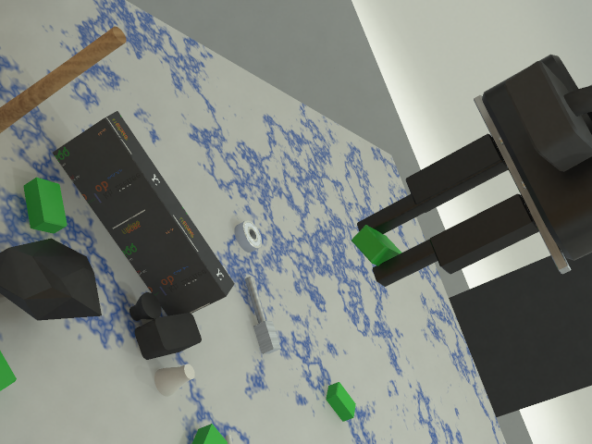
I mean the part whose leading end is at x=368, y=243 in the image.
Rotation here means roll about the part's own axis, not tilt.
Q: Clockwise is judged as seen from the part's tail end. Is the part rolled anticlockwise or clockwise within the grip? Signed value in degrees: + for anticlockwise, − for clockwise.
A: -19.4

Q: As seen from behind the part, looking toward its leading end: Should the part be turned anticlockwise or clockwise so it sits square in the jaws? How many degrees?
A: 19.4° anticlockwise

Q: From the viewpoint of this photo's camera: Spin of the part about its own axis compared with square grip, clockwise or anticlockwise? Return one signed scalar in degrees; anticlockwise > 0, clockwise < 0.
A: 19.4

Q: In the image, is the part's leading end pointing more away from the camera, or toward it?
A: Toward

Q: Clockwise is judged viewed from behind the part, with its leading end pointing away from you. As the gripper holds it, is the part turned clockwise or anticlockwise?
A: Clockwise
